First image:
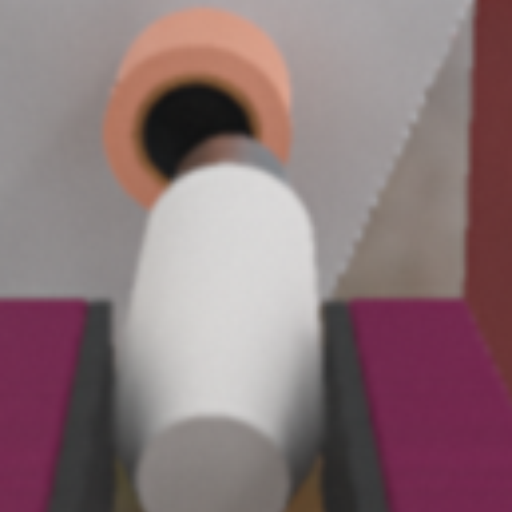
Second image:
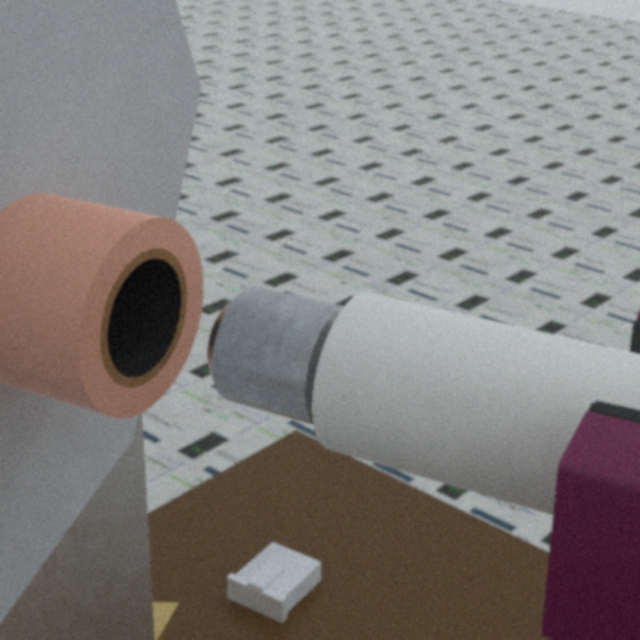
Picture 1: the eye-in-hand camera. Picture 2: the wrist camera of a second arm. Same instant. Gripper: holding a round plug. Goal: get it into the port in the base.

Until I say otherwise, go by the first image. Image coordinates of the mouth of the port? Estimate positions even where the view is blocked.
(197,135)
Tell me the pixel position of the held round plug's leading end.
(233,184)
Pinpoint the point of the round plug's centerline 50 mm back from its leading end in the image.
(213,482)
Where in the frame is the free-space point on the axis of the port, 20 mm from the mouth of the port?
(186,211)
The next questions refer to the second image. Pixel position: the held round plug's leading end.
(230,339)
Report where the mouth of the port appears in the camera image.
(145,317)
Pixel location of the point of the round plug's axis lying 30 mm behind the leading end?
(505,411)
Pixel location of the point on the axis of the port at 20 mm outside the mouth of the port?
(319,362)
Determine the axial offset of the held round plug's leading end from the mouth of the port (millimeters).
7.4 mm
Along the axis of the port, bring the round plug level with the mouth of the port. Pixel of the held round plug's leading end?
(171,324)
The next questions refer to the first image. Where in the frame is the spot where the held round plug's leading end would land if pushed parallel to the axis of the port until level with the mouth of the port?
(234,157)
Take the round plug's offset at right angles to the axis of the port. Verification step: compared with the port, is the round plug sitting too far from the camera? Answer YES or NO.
YES
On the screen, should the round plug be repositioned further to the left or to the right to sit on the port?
It should be repositioned further to the left.
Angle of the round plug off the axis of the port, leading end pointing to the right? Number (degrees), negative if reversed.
0
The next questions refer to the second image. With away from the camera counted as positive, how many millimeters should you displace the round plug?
-4.9 mm
